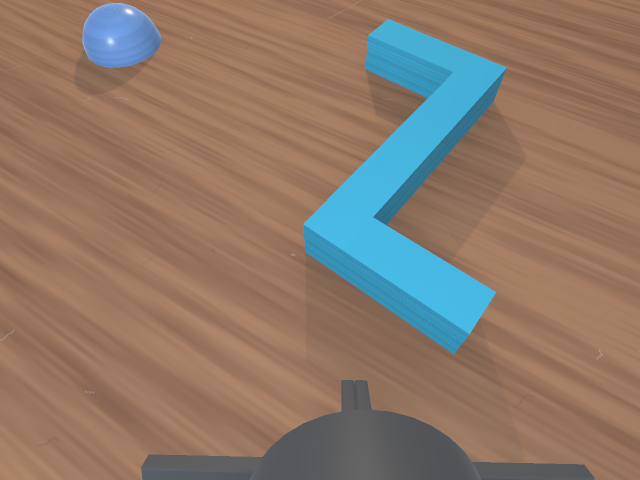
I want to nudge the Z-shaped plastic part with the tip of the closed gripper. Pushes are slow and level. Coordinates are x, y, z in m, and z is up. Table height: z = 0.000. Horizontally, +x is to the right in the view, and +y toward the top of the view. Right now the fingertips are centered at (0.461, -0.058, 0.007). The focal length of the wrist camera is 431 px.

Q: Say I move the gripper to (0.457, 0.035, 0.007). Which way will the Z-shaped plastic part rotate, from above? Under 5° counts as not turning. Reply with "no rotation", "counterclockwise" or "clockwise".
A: clockwise
